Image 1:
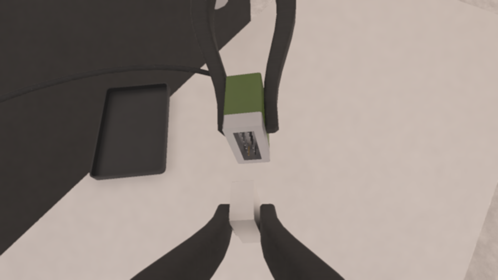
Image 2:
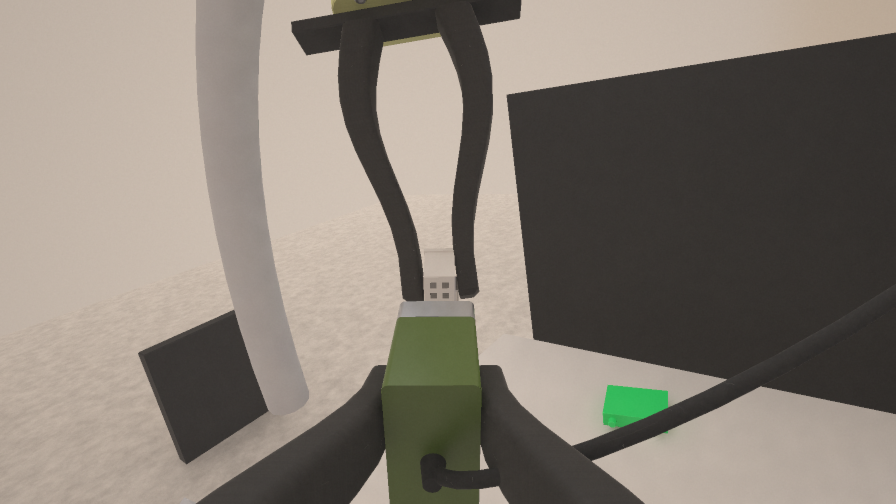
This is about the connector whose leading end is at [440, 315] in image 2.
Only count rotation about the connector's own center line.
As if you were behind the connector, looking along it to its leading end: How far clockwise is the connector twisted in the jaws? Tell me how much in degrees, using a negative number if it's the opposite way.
-8

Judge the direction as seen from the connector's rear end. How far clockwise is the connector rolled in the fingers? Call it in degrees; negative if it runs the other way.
-8

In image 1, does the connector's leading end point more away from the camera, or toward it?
away

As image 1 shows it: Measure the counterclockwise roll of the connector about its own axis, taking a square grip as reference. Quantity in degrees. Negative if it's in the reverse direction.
8
